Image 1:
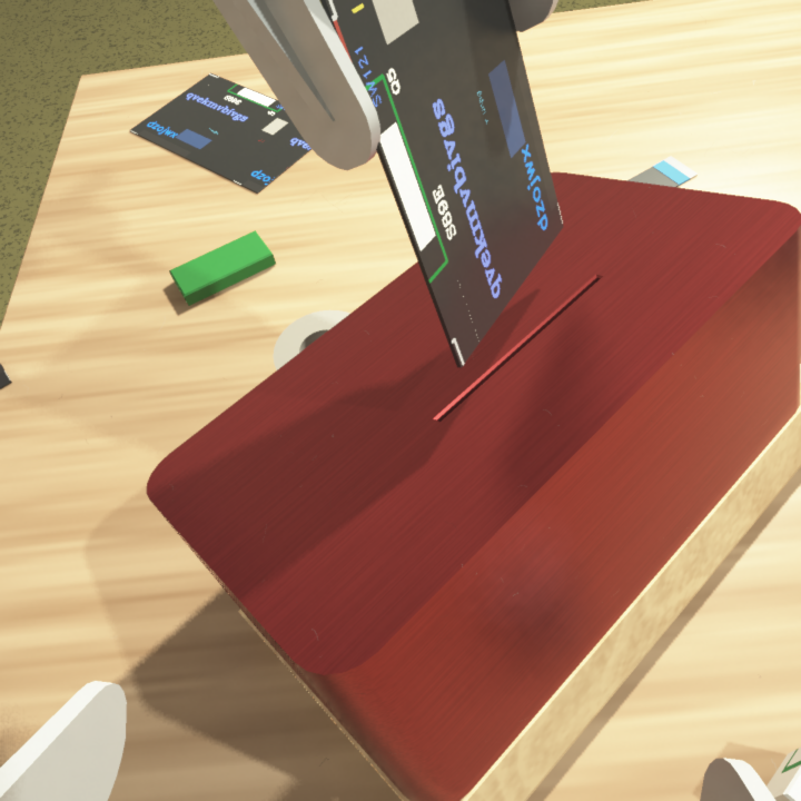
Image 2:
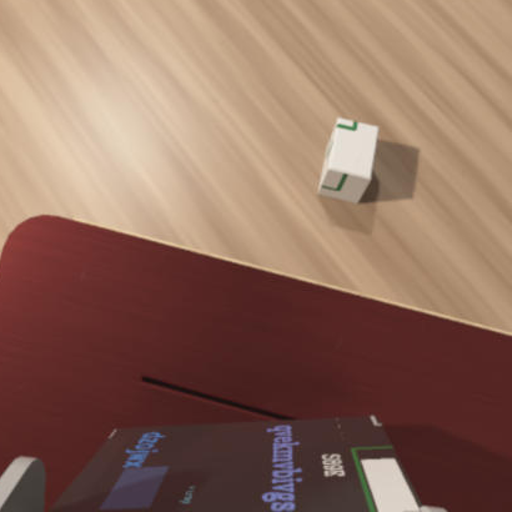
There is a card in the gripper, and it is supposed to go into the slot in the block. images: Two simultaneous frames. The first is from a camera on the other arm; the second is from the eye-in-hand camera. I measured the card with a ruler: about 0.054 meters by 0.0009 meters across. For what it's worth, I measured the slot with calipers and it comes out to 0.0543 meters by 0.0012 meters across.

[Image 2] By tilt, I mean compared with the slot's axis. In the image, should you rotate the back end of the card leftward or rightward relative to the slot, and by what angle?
Rightward, 3°
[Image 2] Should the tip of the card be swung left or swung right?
It should be swung left.
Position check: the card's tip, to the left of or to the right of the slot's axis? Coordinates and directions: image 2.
left
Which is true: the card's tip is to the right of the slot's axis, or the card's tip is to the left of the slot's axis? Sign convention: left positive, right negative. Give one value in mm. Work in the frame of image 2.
2.9
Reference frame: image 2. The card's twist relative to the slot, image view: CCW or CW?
CCW
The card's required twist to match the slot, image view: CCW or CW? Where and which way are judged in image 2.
CW
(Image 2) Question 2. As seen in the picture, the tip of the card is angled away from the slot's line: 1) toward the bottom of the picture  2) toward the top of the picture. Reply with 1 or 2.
2
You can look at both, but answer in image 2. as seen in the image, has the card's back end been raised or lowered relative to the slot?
it's been lowered.
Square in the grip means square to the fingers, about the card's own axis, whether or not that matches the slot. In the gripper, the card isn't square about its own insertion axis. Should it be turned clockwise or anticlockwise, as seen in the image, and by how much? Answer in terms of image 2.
clockwise, 10°
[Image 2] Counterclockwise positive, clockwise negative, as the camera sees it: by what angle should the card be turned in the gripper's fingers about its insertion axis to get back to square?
-10°
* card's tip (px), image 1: (516, 291)
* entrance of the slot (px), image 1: (522, 343)
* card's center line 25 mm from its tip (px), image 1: (484, 183)
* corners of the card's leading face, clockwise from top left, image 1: (558, 230), (561, 230), (464, 364), (460, 364)
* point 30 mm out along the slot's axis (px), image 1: (488, 227)
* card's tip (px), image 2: (244, 424)
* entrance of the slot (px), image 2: (257, 411)
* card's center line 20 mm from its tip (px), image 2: (238, 457)
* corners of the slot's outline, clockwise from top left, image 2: (147, 377), (371, 440), (370, 445), (145, 383)
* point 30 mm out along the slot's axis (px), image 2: (260, 447)
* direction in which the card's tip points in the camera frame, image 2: [0.09, 0.05, 0.99]
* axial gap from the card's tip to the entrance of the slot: 12.3 mm
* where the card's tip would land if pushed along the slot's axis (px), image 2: (244, 411)
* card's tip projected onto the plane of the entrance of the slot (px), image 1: (528, 335)
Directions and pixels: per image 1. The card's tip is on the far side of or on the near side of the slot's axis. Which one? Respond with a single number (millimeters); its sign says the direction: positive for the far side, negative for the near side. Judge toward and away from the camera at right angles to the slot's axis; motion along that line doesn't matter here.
2.3
